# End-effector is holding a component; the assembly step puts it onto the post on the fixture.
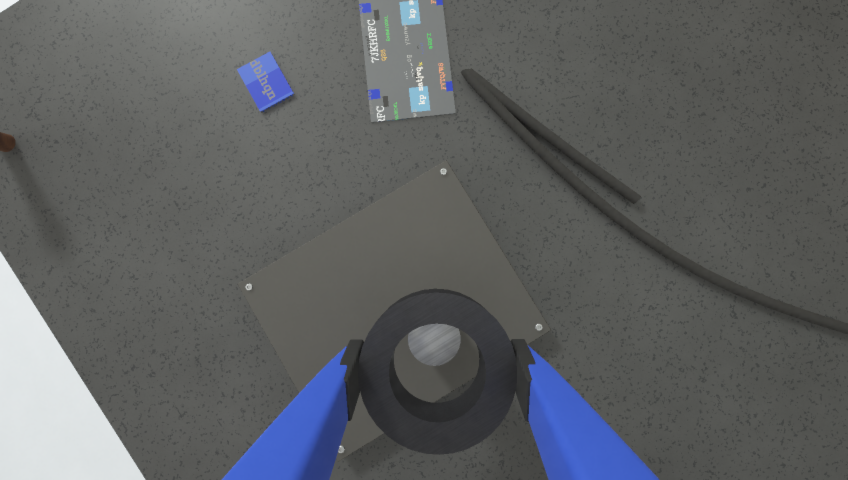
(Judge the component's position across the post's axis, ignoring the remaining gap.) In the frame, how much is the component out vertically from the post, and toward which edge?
4.5 mm, toward the bottom edge
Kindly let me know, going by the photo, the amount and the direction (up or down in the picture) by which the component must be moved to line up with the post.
Up, 4.5 mm
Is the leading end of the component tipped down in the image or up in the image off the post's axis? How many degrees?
Up, 1°
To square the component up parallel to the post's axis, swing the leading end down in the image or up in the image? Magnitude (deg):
Down, 1°
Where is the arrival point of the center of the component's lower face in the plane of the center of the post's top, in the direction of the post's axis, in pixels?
(435, 348)
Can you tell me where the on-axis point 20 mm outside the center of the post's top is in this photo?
(435, 348)
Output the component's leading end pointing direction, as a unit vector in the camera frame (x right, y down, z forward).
[0.02, 0.05, 1.00]
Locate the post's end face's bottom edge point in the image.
(434, 365)
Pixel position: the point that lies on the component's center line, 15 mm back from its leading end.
(437, 369)
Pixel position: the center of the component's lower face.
(436, 359)
